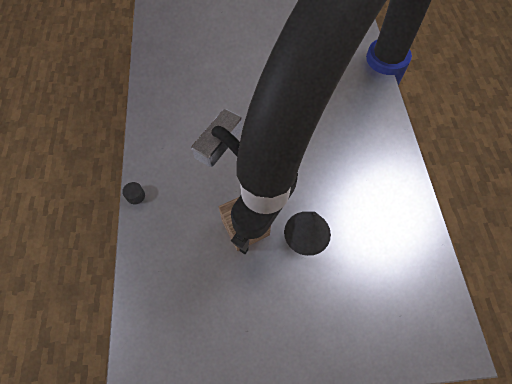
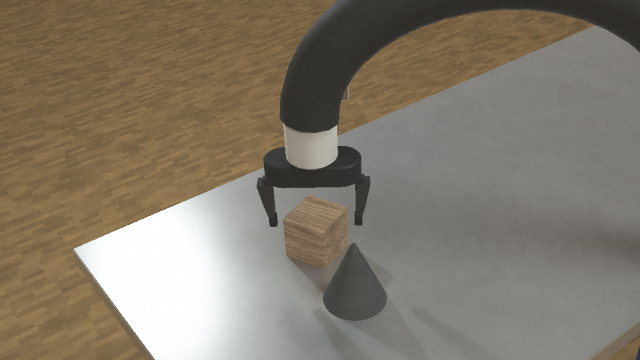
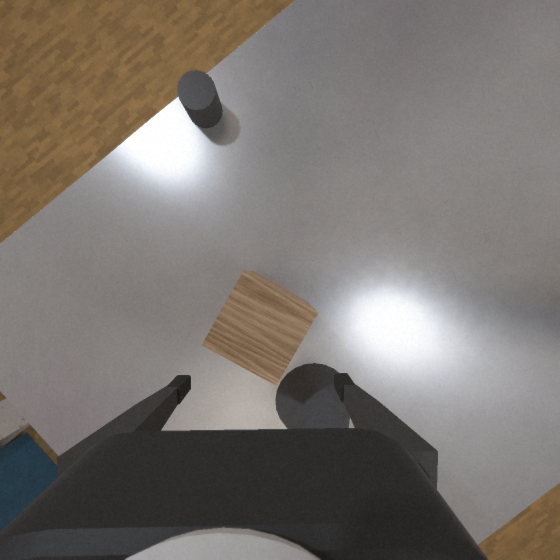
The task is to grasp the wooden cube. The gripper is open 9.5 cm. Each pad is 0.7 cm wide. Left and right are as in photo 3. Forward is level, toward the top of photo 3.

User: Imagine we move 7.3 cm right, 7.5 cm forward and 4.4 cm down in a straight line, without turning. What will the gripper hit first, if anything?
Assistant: The wooden cube
